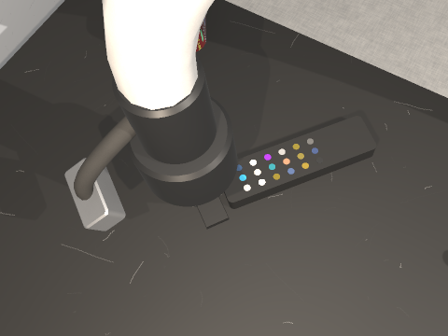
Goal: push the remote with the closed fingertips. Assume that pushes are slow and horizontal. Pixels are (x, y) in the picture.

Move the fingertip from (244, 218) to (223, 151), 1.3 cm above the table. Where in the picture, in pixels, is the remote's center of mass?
(296, 161)

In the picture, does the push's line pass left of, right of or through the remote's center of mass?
Left of it

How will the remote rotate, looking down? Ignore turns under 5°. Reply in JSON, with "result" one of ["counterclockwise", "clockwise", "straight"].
{"result": "clockwise"}
